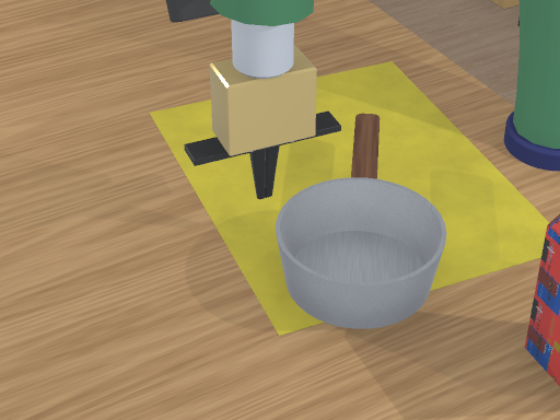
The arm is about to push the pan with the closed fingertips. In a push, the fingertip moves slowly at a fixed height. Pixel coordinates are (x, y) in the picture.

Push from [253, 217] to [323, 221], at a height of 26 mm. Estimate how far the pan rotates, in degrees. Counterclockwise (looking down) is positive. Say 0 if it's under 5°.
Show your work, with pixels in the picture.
In the picture, it goes mostly right.
The center of mass is at [359, 253]. Projected to the push's height, it's at [359, 246].
The push's line passes above the center of mass.
Pushing right, above the center of mass, turns it clockwise.
Answer: -14
